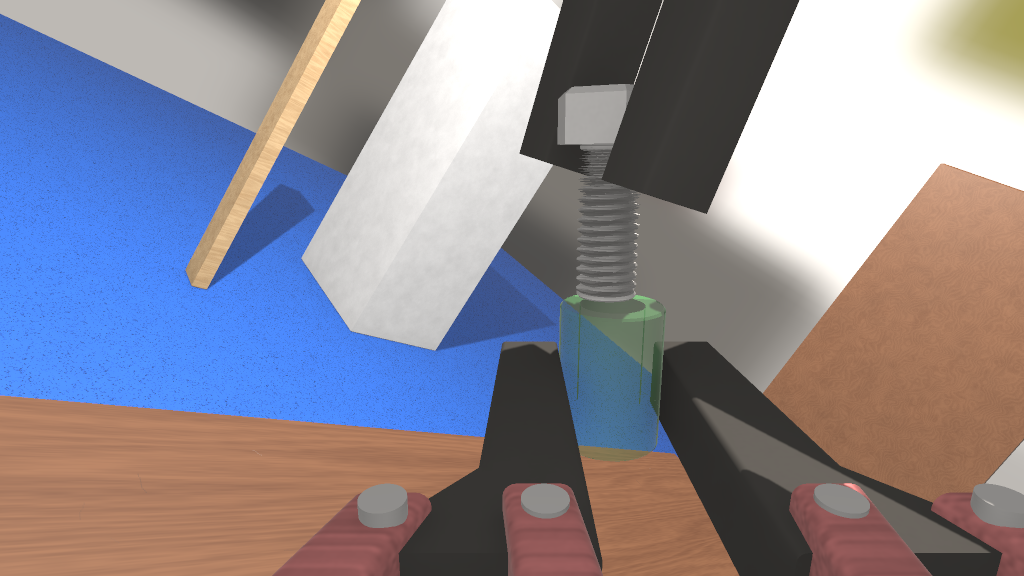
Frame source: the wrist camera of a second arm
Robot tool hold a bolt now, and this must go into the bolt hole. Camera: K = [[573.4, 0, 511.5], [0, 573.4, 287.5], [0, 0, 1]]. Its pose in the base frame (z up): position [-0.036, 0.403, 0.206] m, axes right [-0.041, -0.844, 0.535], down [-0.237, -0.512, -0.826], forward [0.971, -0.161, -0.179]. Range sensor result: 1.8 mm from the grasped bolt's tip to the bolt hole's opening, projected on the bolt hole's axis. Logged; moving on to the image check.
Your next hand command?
Shift the bolt 1.2 mm right and 0.9 mm away from the camera. Then push it straight in.

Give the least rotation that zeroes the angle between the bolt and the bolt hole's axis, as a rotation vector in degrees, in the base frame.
[0, 0, 0]

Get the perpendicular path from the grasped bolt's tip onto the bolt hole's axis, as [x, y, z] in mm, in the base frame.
[0.6, -1.1, 0.7]

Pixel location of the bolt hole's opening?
(612, 304)

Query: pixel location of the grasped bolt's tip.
(605, 295)

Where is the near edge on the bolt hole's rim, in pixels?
(612, 313)

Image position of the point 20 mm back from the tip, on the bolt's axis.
(610, 171)

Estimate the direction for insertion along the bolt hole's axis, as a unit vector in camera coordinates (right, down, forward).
[0.00, 0.97, 0.24]

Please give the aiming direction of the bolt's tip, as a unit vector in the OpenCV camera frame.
[0.00, 0.97, 0.23]

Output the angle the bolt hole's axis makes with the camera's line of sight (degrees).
75

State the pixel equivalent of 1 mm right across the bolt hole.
6.1

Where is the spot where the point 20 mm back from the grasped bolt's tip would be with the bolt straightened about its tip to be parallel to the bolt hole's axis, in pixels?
(610, 171)

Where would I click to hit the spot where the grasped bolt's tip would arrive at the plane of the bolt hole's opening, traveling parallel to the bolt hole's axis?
(605, 305)
